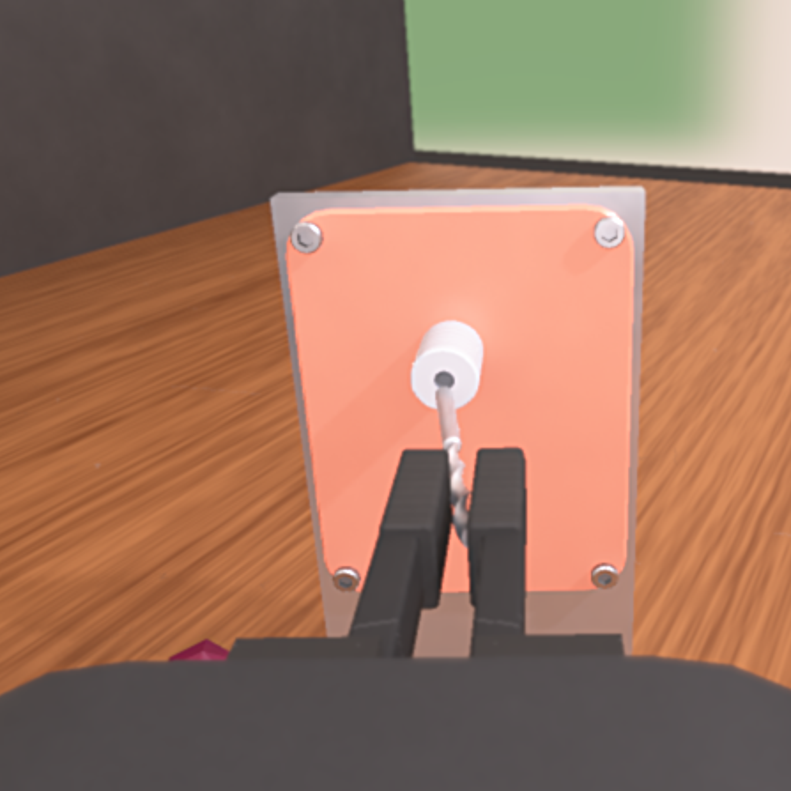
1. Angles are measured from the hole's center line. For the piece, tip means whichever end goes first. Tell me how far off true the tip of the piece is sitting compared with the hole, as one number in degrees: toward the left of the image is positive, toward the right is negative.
9°
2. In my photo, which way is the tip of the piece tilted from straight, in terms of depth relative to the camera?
Away from the camera
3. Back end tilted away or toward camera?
toward
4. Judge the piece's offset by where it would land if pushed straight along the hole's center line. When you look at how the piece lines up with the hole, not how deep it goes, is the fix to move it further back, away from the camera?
No
